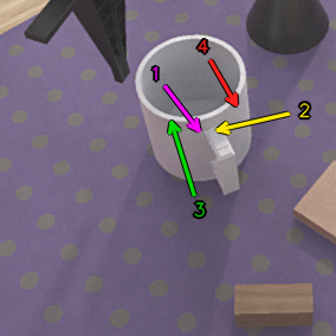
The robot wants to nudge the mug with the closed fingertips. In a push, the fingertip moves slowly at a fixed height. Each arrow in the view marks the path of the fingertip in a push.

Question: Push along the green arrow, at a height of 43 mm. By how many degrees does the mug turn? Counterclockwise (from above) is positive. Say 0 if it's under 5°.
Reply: -31
